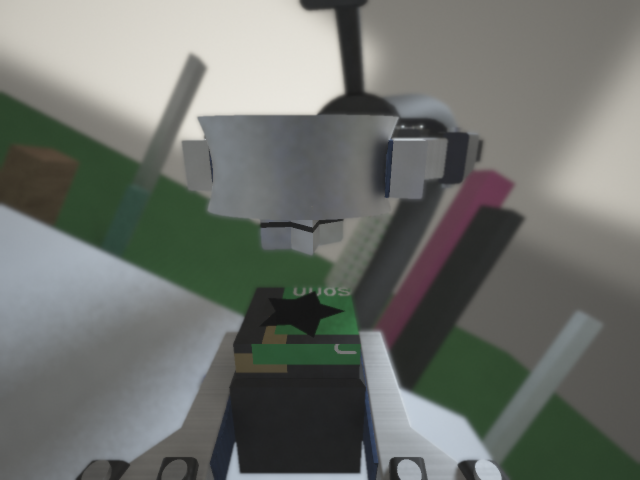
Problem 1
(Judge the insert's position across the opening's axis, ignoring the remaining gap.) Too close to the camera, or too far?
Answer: Too far.
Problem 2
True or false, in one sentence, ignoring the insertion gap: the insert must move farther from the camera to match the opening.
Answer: False, it must not move farther from the camera.
